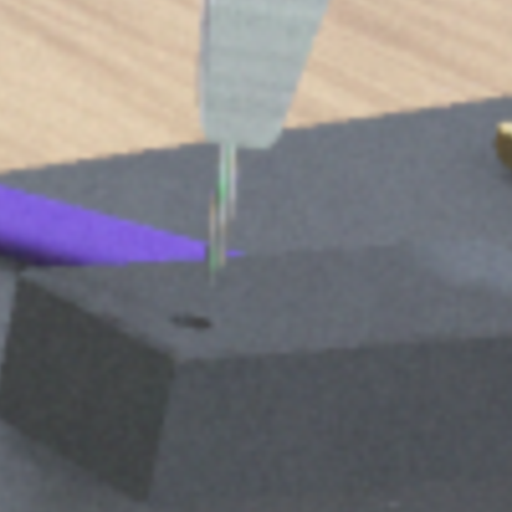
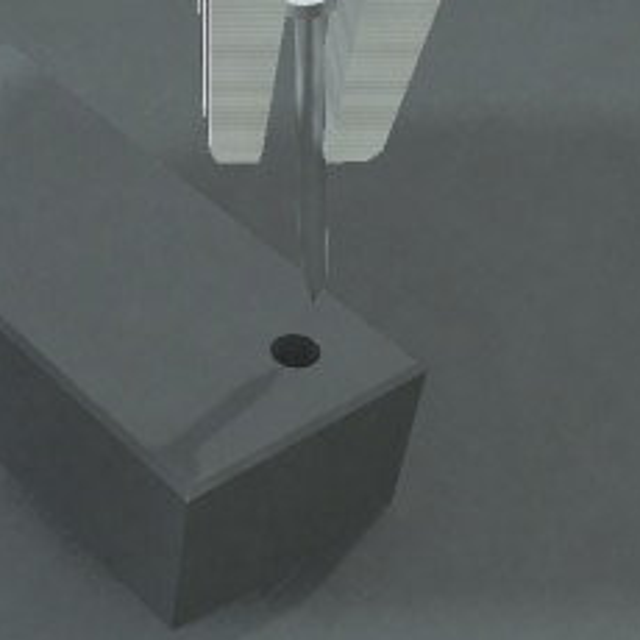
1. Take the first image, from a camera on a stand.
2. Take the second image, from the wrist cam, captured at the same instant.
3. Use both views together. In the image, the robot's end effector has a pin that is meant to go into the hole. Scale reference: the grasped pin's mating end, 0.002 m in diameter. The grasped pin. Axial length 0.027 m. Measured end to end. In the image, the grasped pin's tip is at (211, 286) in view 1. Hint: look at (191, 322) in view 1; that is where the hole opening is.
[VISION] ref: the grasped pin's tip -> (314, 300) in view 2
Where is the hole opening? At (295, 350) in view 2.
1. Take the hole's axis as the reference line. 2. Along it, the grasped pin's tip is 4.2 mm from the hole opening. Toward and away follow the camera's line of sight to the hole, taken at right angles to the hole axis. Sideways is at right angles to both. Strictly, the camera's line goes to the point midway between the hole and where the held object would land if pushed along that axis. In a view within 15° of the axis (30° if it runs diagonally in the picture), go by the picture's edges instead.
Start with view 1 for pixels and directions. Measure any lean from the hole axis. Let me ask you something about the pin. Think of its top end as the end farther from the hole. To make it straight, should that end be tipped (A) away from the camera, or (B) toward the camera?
B
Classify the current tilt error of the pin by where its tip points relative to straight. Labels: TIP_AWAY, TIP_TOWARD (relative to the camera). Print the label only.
TIP_TOWARD
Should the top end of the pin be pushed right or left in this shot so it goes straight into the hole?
Right.
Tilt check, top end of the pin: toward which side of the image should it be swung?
Right
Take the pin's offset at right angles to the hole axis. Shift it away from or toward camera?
Away
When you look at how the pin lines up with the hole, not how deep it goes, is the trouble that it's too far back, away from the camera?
No
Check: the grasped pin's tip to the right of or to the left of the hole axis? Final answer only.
right
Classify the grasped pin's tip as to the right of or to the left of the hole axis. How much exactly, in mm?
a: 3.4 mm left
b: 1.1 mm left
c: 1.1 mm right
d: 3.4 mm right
c
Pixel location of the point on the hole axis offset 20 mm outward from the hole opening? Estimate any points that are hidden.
(232, 126)
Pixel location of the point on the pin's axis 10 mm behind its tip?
(225, 184)
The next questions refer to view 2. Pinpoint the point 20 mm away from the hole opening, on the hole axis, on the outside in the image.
(335, 128)
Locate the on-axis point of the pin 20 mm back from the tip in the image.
(310, 77)
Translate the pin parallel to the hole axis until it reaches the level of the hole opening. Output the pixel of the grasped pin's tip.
(306, 342)
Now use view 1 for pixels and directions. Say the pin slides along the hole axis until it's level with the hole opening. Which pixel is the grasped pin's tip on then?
(202, 326)
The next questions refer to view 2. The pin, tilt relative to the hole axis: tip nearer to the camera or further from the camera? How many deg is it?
further, 5 degrees
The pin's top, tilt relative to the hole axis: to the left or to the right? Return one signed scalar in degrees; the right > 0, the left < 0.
-9
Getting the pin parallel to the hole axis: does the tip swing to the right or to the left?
left
